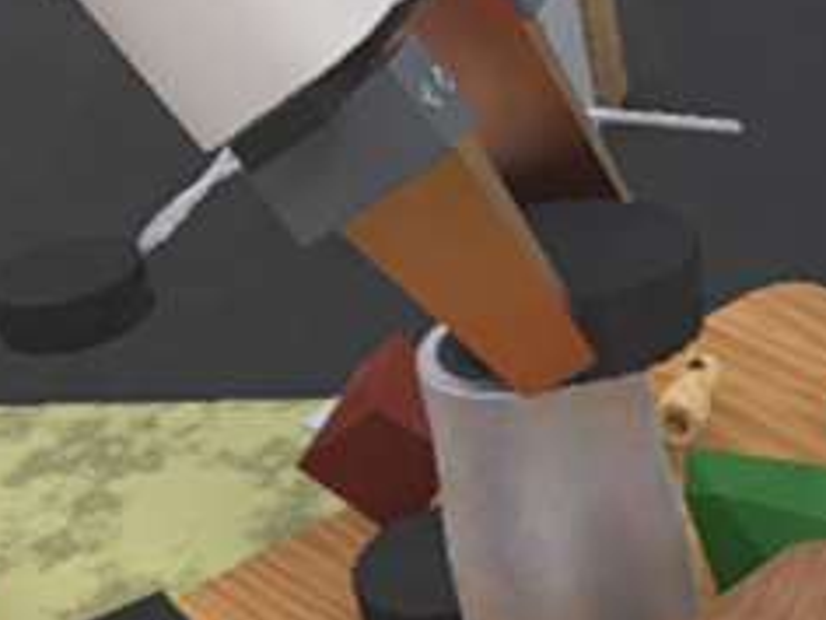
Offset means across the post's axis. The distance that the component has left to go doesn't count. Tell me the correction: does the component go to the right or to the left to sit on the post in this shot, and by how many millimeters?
To the left, 10.5 millimeters

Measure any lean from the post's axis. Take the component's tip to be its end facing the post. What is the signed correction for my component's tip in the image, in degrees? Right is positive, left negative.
4°

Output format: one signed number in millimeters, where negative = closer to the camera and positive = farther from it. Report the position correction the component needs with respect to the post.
4.3

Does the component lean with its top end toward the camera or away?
away

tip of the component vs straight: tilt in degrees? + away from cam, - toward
-3°

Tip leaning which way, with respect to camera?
Toward the camera.
